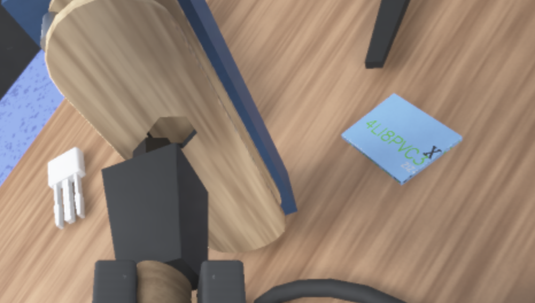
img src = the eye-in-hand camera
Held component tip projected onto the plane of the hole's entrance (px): [153, 136]
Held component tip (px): [154, 150]
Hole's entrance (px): [171, 133]
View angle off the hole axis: 46 degrees
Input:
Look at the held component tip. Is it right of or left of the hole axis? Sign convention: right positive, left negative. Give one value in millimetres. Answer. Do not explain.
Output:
-5
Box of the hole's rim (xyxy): [147, 116, 195, 149]
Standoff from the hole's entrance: 5 mm
